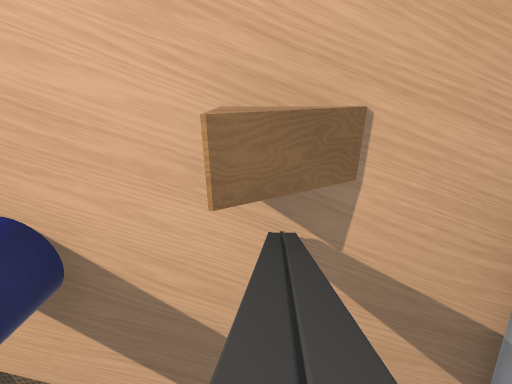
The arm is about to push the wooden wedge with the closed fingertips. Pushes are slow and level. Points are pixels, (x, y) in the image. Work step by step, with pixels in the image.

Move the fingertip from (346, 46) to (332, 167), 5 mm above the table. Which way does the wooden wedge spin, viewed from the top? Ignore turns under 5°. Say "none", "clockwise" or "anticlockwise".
Center of mass: (271, 150)
Looking along the push, its line passes 33 mm left of the center of mass.
Pushing on the left turns it clockwise.
Answer: clockwise
